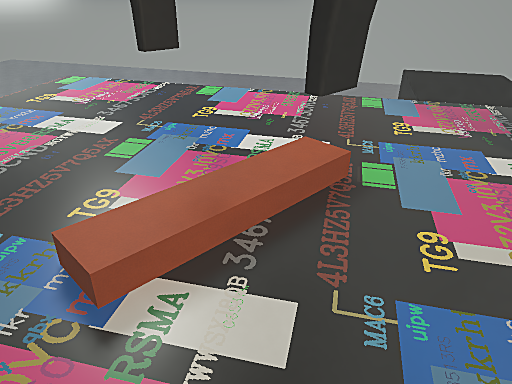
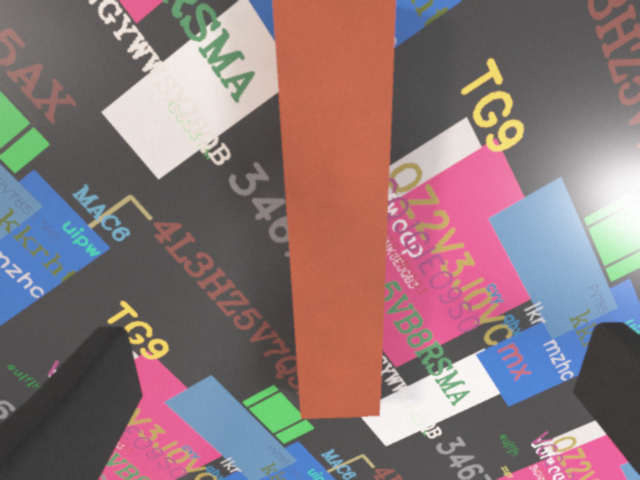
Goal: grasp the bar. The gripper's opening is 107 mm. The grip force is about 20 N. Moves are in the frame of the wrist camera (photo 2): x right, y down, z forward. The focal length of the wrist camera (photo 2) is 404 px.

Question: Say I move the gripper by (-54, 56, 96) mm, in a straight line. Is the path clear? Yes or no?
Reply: No

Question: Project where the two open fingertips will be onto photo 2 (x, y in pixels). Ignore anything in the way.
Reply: (114, 419) and (339, 417)

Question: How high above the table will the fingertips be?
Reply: 9 mm

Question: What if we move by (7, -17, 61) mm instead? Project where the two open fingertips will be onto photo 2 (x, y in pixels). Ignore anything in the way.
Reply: (225, 273) and (500, 271)
